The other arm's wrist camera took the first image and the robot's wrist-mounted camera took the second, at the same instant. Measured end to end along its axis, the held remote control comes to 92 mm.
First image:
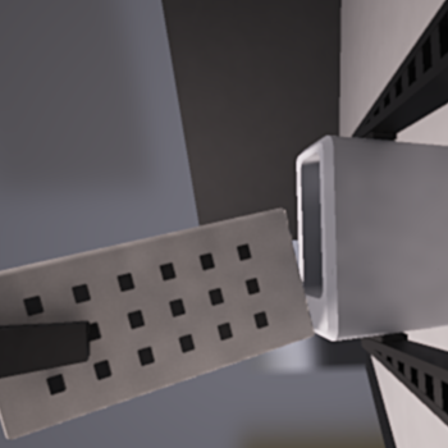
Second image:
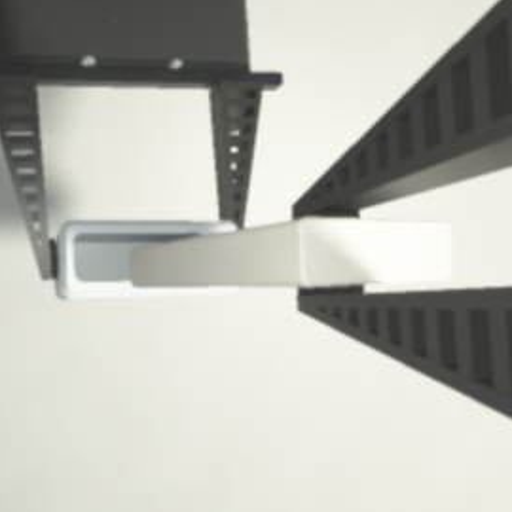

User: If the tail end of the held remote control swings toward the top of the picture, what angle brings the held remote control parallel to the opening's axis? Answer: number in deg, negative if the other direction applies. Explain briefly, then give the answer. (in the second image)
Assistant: Leading end at (188, 266)
50 mm back along its center line: (270, 260)
If it were straight, that would be at (235, 253)
The difference has a component of 5.0 px toward the bottom of the picture
At about 3.57 px/mm, that's 5.0 / 3.57 = 1.4 mm
Its tail end leans asin(1.4 / 50) = 2° that way, so its leading end points toward the top of the picture
Final answer: 2

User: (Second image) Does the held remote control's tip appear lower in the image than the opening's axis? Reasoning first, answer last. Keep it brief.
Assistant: Leading end at (188, 266), opening at (142, 257)
Gap along the axis ≈ 5.1 mm
Pushed straight in, it lands at (184, 267)
Its miss has a component of 9.5 px toward the bottom of the picture
Scale that way ≈ 2.72 px/mm
Offset = 9.5 / 2.72 = 3.5 mm
Final answer: yes

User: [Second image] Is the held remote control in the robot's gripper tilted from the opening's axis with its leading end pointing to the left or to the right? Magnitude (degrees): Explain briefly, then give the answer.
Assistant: Leading end at (188, 266)
50 mm back along its center line: (270, 260)
If it were straight, that would be at (235, 253)
The difference has a component of 36.3 px to the right
At about 3.34 px/mm, that's 36.3 / 3.34 = 10.9 mm
Its tail end leans asin(10.9 / 50) = 13° that way, so its leading end points to the left
Final answer: left, 13°

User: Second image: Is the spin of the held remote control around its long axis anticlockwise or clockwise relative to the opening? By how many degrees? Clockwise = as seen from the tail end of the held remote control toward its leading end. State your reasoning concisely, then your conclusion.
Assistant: Across its leading end, its midline runs from (187, 248) to (189, 284)
Matched to the opening, that would run from (188, 248) to (188, 284)
So it's rolled about 1° anticlockwise
Final answer: anticlockwise, 1°

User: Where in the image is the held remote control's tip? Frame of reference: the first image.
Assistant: (294, 271)

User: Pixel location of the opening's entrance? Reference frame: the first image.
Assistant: (310, 226)

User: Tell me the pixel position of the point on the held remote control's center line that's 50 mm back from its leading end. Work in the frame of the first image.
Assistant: (148, 312)

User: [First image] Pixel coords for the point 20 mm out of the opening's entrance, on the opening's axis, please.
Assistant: (255, 227)

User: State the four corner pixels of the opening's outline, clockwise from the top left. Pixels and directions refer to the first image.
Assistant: (299, 161), (319, 149), (323, 300), (303, 294)

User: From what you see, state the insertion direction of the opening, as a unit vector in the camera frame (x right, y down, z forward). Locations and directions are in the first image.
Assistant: [0.94, -0.03, 0.34]

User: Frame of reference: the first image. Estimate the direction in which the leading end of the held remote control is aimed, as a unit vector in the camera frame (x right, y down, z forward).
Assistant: [0.92, -0.24, 0.30]

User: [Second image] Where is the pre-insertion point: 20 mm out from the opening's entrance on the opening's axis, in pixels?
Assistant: (153, 251)

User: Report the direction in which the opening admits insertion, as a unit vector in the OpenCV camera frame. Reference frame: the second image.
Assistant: [-0.28, 0.05, 0.96]

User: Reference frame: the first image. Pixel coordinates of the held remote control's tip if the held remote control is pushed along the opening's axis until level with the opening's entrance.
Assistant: (307, 271)
